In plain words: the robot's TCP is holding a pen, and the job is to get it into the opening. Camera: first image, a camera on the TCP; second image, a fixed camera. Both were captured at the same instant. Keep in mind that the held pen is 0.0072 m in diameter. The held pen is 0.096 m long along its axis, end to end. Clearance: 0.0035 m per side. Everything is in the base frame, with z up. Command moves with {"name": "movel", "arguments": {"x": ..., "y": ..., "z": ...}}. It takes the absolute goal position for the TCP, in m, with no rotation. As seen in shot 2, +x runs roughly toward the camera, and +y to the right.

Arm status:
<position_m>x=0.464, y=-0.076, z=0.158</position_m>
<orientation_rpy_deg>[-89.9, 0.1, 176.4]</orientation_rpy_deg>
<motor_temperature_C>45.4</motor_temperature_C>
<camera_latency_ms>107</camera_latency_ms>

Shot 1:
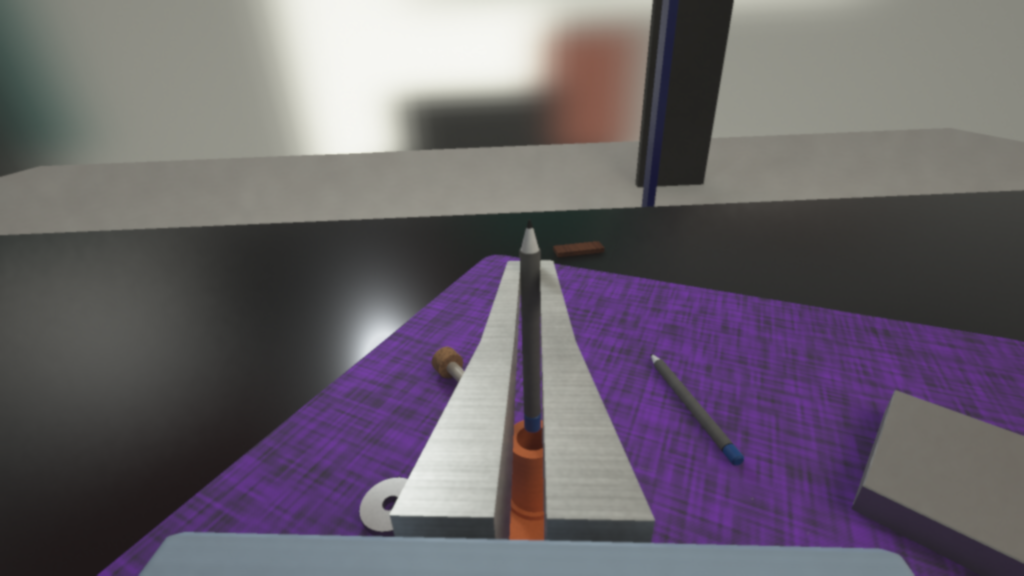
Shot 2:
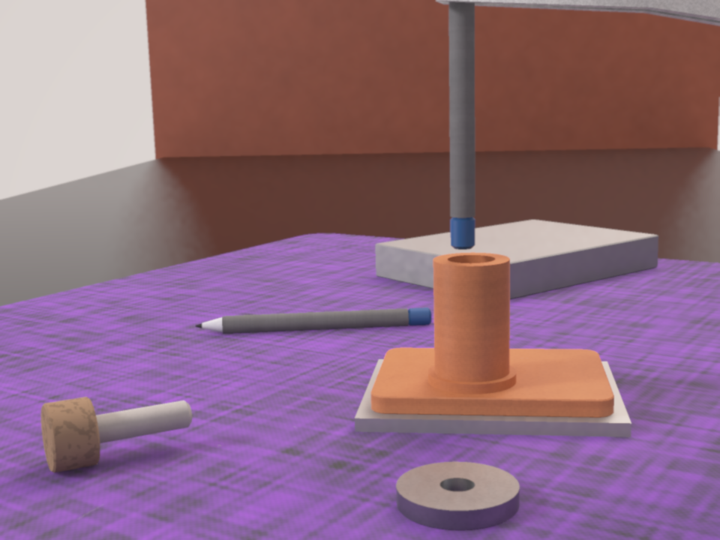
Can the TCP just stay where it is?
{"name": "movel", "arguments": {"x": 0.464, "y": -0.076, "z": 0.158}}
